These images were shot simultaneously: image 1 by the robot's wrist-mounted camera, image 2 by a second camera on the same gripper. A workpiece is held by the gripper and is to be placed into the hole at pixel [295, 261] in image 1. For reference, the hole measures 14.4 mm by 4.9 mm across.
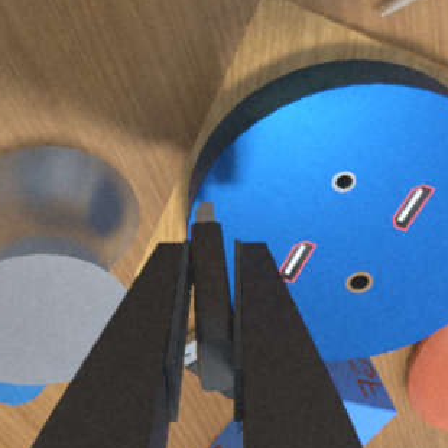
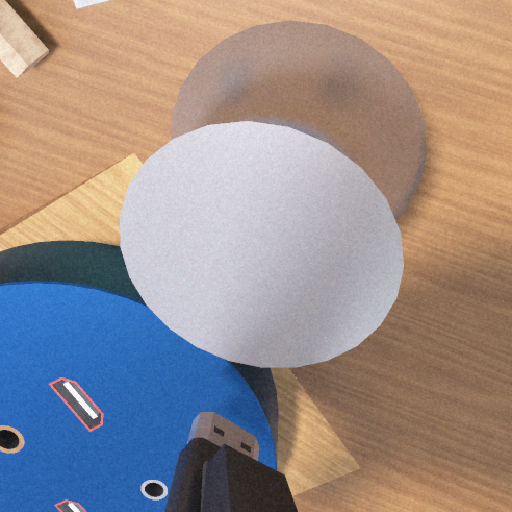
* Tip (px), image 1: (204, 225)
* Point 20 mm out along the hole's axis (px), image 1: (307, 309)
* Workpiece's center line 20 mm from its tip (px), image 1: (209, 280)
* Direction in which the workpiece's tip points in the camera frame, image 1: [-0.10, -0.49, 0.87]
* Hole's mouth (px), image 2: (79, 402)
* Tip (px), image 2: (228, 430)
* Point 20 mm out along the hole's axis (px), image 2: (51, 469)
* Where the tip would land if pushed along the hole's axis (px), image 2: (234, 380)
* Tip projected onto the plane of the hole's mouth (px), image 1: (203, 192)
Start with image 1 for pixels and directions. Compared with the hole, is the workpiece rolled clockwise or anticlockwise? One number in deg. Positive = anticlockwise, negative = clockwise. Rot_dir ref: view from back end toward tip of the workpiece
24
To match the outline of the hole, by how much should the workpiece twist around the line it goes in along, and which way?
Clockwise, 24°.
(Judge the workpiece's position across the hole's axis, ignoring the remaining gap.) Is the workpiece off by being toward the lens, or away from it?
Toward the lens, 28 mm.
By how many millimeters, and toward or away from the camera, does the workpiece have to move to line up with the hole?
28 mm away from the camera.
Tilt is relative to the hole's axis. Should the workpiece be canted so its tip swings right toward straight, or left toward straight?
Right
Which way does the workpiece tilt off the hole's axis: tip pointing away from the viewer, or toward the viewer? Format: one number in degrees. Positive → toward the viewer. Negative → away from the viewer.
2
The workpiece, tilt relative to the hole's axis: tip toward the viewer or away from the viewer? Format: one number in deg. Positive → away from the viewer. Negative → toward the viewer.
-2
